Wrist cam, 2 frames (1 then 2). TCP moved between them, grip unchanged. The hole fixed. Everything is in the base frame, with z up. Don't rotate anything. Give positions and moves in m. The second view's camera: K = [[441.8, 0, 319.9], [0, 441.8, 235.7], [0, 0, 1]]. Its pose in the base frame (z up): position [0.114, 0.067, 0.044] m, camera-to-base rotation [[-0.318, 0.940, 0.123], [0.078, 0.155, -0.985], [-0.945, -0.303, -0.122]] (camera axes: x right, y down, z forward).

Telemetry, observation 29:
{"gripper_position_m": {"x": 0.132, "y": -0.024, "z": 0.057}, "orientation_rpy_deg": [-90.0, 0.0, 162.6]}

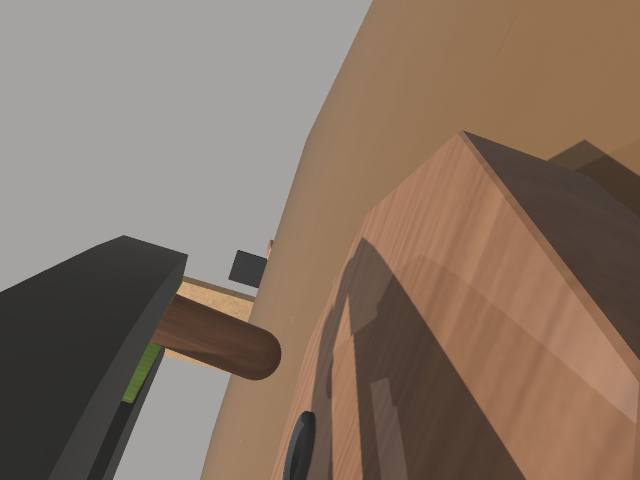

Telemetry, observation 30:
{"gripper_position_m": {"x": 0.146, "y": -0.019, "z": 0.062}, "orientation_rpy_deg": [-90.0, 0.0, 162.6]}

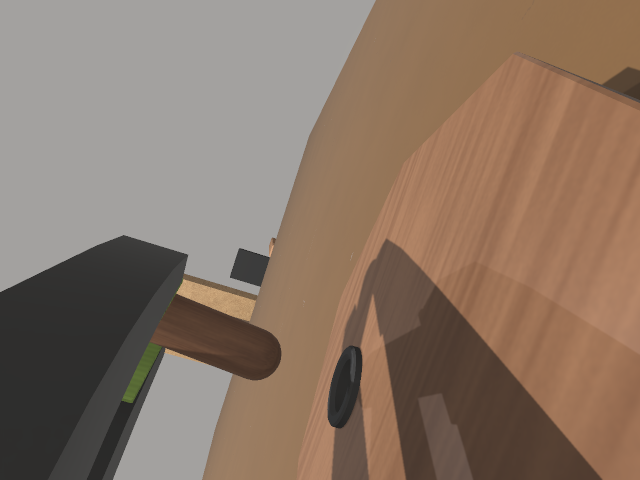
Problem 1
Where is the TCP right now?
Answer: {"x": 0.146, "y": -0.019, "z": 0.062}

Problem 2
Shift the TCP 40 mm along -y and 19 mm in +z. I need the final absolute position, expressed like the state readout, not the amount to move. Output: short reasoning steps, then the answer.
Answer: Now at {"x": 0.146, "y": -0.019, "z": 0.062}
Move by {"x": 0.000, "y": -0.040, "z": 0.019}
x: 0.146 + 0.000 = 0.146
y: -0.019 - 0.040 = -0.059
z: 0.062 + 0.019 = 0.081
=> {"x": 0.146, "y": -0.059, "z": 0.081}

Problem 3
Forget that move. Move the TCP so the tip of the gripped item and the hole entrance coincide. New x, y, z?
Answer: {"x": 0.146, "y": -0.018, "z": 0.049}
